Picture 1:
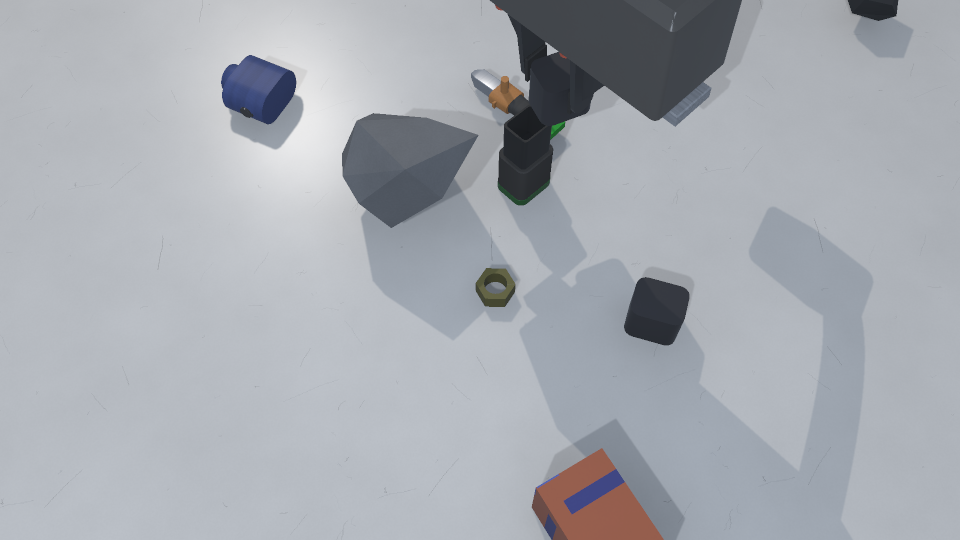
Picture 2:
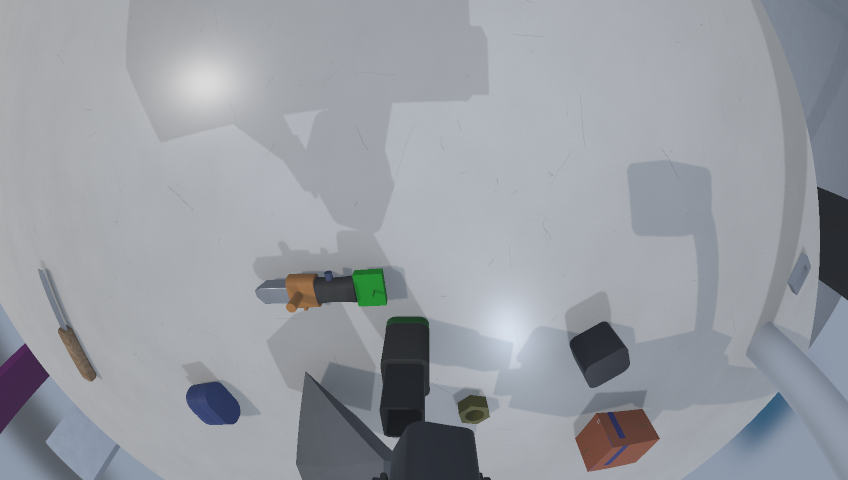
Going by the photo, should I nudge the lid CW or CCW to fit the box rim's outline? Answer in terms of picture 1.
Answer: Nudge it 20° CCW.
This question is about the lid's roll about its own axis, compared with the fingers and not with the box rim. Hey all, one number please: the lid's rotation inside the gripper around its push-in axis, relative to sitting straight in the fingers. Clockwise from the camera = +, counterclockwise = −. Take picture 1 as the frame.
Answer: 20°
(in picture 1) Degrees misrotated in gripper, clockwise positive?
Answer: +20°
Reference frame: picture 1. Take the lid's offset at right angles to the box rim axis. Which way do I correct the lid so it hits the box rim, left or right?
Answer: left
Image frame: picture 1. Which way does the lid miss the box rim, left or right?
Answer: right
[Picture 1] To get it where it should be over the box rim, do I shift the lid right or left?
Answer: left
